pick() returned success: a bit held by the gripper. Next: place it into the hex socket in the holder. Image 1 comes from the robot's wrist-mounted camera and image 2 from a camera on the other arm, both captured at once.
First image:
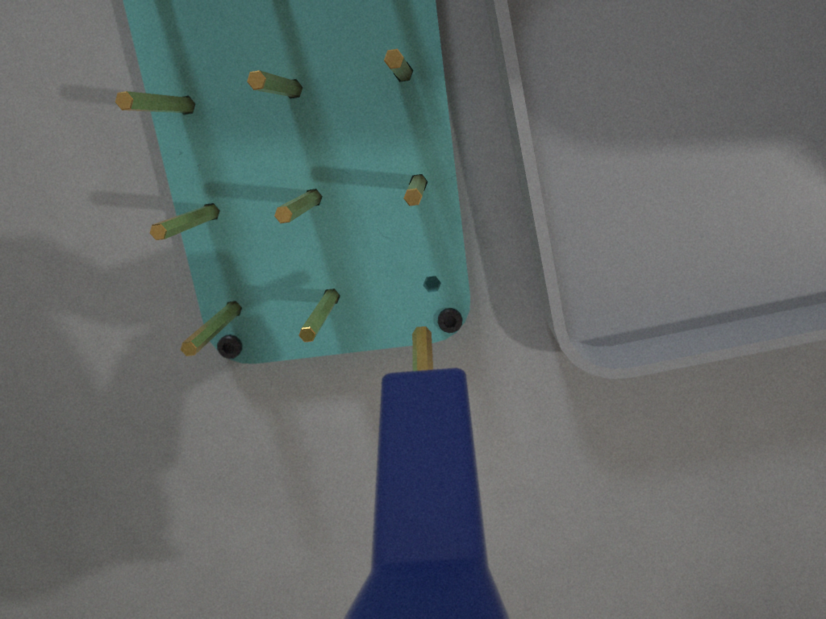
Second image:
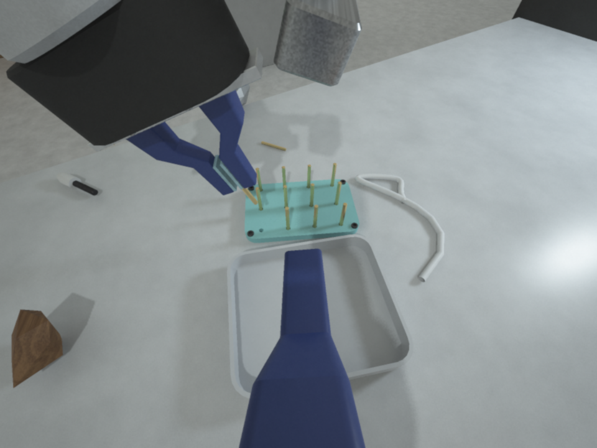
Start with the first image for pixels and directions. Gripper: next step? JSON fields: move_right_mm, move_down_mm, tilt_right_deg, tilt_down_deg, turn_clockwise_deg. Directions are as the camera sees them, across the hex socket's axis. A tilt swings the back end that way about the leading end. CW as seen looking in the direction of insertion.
{"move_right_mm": 1.4, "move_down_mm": -0.1, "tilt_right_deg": -3, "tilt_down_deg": -21, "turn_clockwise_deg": -3}

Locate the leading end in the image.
x=421, y=332

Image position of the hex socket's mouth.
x=432, y=284

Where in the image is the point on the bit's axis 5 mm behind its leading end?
x=422, y=350

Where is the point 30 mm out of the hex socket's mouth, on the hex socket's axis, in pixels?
x=429, y=323

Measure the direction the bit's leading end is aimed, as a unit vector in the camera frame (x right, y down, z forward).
[-0.01, -0.62, 0.79]

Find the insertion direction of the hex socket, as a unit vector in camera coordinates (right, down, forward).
[0.04, -0.29, 0.96]

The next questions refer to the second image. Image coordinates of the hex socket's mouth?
x=261, y=230

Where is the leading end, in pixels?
x=256, y=203

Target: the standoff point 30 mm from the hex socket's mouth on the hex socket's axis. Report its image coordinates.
x=256, y=208

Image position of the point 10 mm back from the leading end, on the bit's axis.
x=249, y=195

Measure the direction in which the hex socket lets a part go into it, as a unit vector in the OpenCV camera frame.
[0.00, 0.59, 0.81]

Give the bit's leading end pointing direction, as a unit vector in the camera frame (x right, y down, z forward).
[0.37, 0.52, 0.77]

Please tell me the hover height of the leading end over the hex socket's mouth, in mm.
35 mm

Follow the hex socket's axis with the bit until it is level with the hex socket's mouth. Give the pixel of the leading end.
x=261, y=229

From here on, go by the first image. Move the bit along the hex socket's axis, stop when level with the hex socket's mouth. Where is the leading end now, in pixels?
x=426, y=284
